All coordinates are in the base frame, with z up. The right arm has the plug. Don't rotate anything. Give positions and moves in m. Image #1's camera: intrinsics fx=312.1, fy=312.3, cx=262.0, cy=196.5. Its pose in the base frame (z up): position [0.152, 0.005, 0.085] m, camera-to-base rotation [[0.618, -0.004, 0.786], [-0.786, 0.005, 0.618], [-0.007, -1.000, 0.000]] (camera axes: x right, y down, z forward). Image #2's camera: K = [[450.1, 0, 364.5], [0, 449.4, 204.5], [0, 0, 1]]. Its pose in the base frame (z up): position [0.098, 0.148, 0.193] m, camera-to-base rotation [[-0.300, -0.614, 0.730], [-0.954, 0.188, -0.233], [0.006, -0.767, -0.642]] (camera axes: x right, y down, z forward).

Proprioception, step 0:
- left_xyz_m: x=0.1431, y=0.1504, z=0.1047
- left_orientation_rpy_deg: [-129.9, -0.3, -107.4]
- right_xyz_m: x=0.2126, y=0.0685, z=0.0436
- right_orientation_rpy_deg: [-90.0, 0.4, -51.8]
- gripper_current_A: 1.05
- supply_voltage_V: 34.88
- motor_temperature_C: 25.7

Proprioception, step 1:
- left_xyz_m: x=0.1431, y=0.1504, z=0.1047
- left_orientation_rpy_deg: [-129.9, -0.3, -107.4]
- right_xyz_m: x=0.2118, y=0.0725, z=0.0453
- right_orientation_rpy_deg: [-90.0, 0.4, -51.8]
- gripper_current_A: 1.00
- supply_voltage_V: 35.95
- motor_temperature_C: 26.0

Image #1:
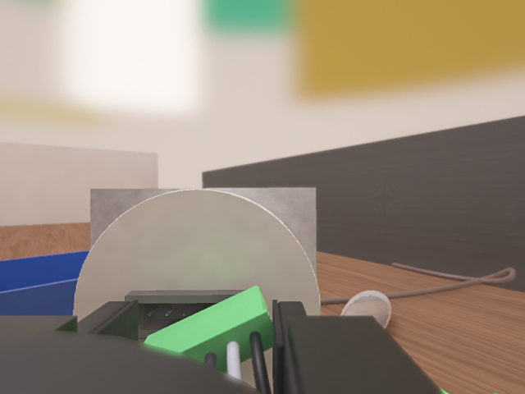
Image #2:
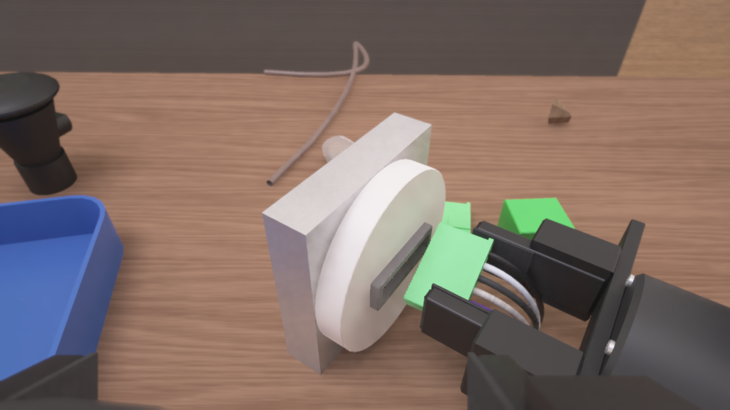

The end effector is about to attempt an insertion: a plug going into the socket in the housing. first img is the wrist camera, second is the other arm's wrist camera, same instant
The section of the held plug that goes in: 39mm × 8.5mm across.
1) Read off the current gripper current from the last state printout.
1.00 A

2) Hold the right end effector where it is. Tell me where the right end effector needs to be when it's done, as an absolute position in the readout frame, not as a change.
x=0.2118, y=0.0725, z=0.0453

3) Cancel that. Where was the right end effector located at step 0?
x=0.2126, y=0.0685, z=0.0436
